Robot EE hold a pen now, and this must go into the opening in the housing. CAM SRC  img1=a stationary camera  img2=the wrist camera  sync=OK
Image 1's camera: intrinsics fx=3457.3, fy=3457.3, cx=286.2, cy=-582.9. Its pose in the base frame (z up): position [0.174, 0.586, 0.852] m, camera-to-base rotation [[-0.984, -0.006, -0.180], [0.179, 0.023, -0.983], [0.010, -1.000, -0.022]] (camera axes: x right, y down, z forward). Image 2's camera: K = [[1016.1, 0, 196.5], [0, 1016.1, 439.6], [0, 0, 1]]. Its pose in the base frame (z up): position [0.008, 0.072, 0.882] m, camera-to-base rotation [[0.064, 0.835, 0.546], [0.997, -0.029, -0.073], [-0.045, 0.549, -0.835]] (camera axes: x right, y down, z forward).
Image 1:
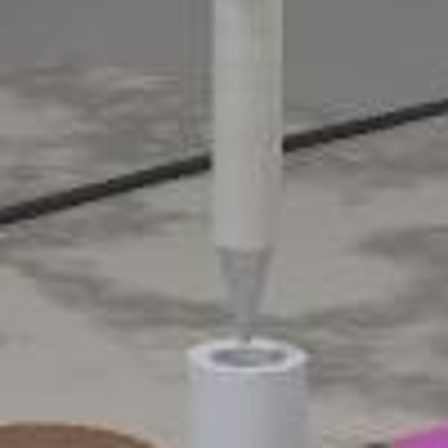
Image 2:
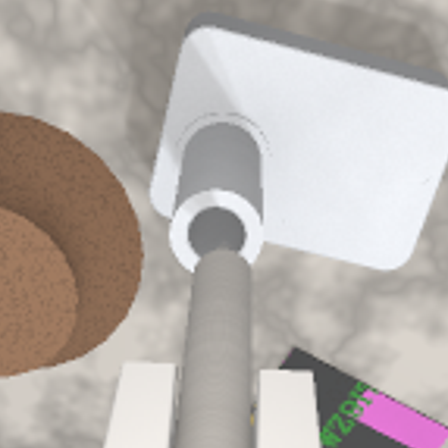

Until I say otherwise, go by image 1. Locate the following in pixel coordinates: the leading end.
[244, 344]

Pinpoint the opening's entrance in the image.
[247, 355]

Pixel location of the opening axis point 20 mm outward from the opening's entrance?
[248, 226]

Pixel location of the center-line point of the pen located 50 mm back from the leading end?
[248, 20]

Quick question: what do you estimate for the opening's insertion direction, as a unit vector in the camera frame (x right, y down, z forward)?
[-0.01, 1.00, 0.02]

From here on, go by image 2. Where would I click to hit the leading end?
[224, 242]

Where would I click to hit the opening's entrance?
[216, 235]

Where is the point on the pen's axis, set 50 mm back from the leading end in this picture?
[217, 369]

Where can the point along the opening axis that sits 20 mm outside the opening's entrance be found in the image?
[213, 278]

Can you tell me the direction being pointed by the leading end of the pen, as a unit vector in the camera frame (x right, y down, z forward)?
[0.05, -0.55, 0.83]

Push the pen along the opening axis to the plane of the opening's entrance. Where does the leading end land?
[225, 238]

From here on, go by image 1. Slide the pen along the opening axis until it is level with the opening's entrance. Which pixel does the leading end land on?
[244, 358]

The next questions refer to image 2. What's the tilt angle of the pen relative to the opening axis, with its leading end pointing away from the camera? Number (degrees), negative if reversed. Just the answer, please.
0.0

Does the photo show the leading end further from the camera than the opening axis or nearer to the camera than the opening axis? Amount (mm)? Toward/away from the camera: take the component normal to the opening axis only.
further, 0.5 mm

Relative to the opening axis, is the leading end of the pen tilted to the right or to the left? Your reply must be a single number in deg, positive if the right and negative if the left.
0.0
